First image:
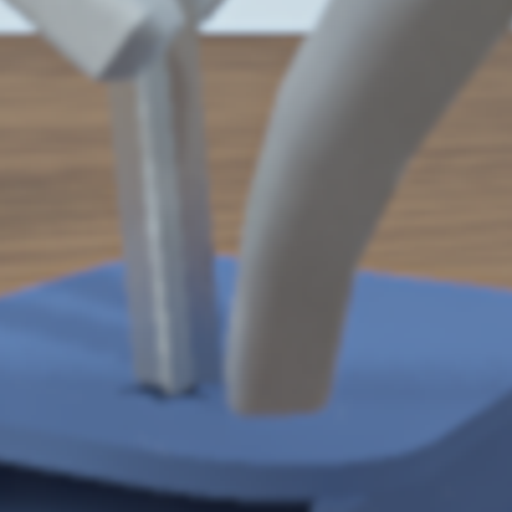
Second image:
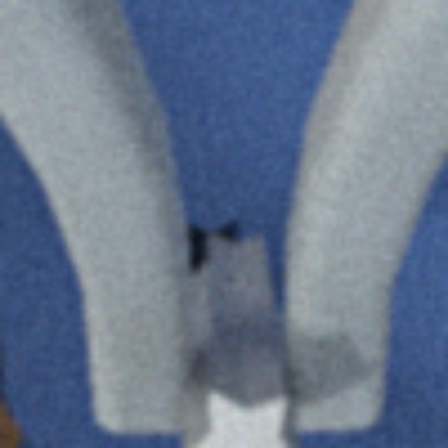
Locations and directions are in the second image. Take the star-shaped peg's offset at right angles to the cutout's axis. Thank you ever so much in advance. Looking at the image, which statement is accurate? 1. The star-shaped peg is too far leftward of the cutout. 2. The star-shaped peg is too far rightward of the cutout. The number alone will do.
2
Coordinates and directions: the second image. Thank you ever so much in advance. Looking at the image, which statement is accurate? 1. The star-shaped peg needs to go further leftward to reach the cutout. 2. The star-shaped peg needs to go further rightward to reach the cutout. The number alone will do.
1
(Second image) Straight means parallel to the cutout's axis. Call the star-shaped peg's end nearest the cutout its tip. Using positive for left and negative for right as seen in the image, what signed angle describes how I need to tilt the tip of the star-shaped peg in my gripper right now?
15°
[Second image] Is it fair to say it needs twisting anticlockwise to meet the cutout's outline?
Yes
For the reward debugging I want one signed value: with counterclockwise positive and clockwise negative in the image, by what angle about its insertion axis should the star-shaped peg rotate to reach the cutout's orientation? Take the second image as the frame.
5°
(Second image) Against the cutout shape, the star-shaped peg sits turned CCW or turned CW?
CW
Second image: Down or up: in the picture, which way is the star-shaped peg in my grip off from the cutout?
down
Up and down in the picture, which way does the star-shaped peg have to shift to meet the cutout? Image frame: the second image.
Up
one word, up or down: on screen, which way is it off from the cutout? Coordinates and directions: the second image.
down
